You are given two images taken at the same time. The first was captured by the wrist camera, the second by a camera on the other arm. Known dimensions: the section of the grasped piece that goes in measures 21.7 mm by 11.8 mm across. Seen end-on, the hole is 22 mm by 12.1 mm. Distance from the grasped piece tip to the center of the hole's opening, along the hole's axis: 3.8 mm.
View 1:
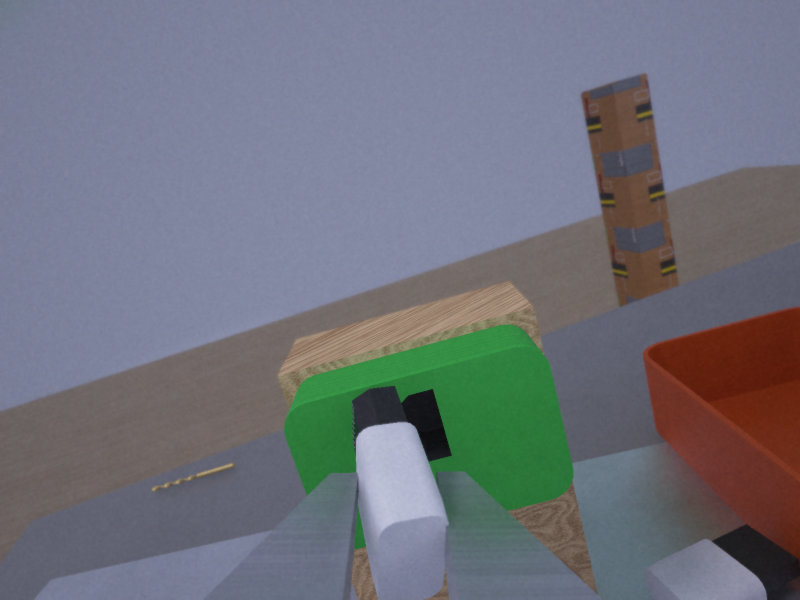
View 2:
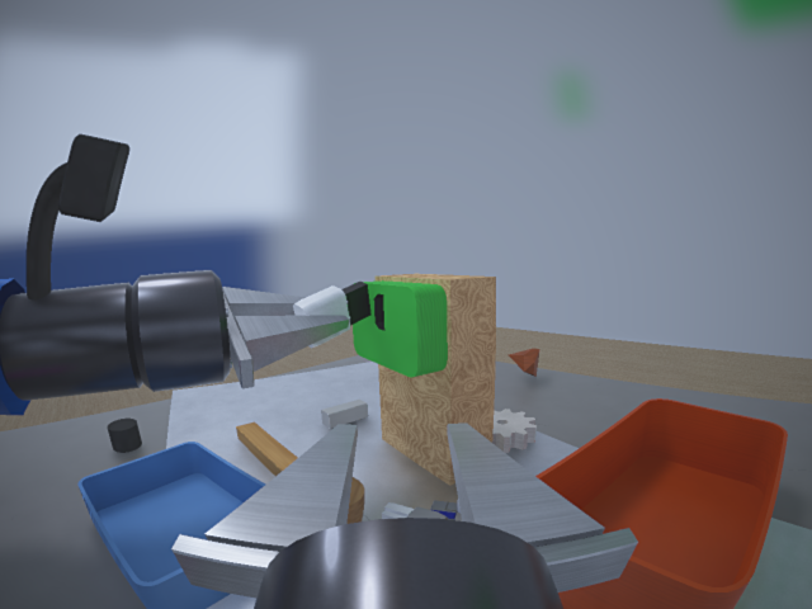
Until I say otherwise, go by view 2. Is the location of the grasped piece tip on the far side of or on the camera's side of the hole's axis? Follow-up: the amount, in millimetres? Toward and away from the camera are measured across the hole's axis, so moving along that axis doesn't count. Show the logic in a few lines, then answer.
View 2: tip at (363, 296), hole at (379, 311)
View 1: tip at (373, 418), hole at (422, 428)
Let g be the gap along the axis, d the offset away from view 2's camera, and s the offset downward in view 2
s ≈ -10.1 mm
In view 2 it looks 8.5 mm out along the axis: 0.87 g + 0.49 d + 0.01 s = 8.5
In view 1 it looks -13.3 mm across the axis (right is positive): -0.96 d + 0.28 s = -13.3
Solving: g = 3.7 mm, d = 10.9 mm
=> Far side, 10.9 mm

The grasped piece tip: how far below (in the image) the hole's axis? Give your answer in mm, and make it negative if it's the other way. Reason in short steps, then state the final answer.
Tip at (363, 296), hole at (379, 311)
Gap along the axis ≈ 3.8 mm
Pushed straight in, it lands at (369, 296)
Its miss has a component of 16.3 px up in the image
Scale that way ≈ 1.61 px/mm
Offset = 16.3 / 1.61 = 10.1 mm
=> -10.1

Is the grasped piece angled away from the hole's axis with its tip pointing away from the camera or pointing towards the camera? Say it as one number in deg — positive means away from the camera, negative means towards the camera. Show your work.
Tip at (363, 296)
20 mm back along its center line: (338, 309)
If it were straight, that would be at (334, 299)
The difference has a component of 1.2 px towards the camera
At about 0.64 px/mm, that's 1.2 / 0.64 = 1.9 mm
Its rear end leans asin(1.9 / 20) = 5° that way, so its tip points away from the camera
=> 5

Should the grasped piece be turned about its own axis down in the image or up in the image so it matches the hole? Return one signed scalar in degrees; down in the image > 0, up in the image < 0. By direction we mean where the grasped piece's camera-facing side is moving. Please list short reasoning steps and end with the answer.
Across its tip, its midline runs from (361, 281) to (365, 311)
Matched to the hole, that would run from (358, 280) to (368, 312)
So it's rolled about 15° down in the image
=> -15
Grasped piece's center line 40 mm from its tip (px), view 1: (406, 540)
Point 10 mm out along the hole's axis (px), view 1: (424, 445)
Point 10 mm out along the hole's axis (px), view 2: (364, 313)
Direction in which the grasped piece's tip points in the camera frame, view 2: [0.71, -0.38, 0.60]
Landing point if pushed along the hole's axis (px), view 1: (373, 412)

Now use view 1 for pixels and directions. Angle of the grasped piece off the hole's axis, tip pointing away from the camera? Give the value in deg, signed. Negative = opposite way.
-14
